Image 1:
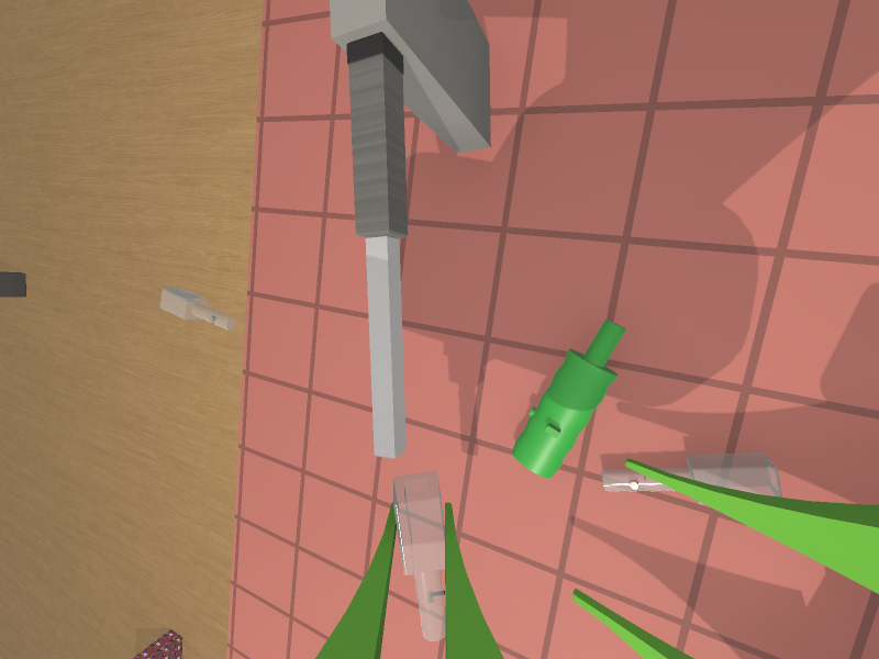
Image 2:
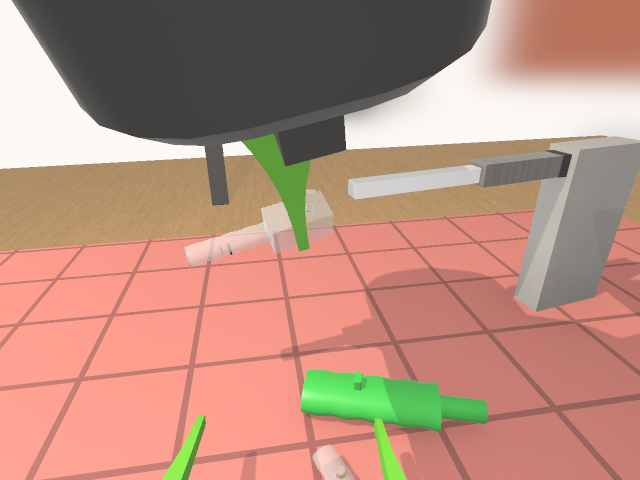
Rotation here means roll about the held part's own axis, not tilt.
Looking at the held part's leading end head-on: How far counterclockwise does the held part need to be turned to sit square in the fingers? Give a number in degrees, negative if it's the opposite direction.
-6

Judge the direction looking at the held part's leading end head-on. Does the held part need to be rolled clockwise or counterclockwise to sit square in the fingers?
Clockwise

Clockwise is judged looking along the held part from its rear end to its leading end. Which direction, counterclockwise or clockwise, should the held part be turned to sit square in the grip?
Counterclockwise

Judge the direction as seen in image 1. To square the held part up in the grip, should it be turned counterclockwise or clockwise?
Clockwise
